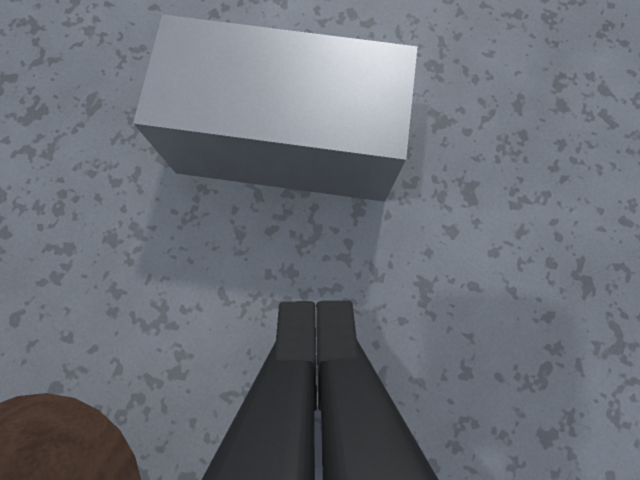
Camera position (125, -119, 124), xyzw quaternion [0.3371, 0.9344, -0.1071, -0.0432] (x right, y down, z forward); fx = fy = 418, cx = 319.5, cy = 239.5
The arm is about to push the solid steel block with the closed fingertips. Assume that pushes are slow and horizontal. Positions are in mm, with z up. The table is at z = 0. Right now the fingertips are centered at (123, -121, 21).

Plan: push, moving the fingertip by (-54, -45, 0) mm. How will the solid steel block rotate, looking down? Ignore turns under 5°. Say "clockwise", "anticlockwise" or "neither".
anticlockwise

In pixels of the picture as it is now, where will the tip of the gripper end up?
(361, 74)

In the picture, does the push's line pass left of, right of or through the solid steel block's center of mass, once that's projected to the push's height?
Right of it
